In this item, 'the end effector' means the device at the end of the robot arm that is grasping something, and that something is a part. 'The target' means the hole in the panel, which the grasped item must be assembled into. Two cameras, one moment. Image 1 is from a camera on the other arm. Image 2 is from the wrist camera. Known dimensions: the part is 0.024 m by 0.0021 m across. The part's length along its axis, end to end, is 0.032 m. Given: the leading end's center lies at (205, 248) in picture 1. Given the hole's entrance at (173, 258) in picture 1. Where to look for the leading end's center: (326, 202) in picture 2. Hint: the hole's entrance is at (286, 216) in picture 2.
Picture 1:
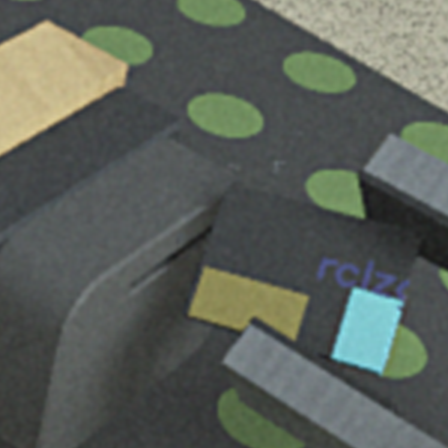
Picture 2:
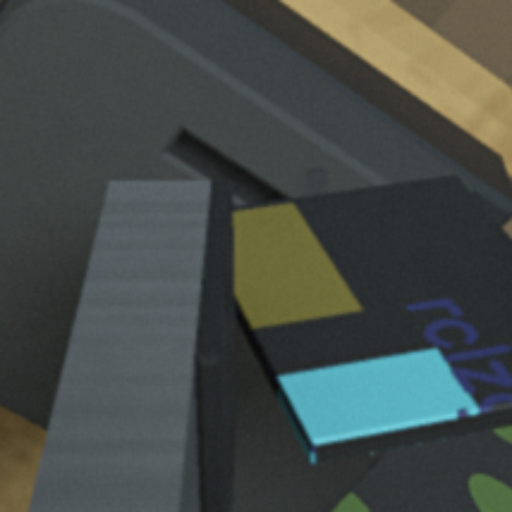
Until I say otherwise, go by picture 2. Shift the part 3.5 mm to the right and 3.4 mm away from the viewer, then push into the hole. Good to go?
No. That move goes the wrong way. Tilt the part's tail end 17 degrees to the left and 6 degrees toward the viewer, pivoting on its leading end. Roll it 36 degrees clockwise, as seen from its tail end. Shift the part 3.5 mm to the left and 3.4 mm away from the viewer. Then push it straight in.
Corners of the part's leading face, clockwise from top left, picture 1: (227, 182), (228, 187), (183, 316), (182, 312)
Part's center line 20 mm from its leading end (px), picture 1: (326, 282)
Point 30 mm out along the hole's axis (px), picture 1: (328, 352)
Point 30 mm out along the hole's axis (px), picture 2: (292, 394)
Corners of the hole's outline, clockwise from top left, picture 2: (182, 132), (401, 274), (384, 294), (166, 154)
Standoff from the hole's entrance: 4.9 mm
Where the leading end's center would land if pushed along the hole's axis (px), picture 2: (324, 179)
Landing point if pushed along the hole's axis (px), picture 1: (181, 234)
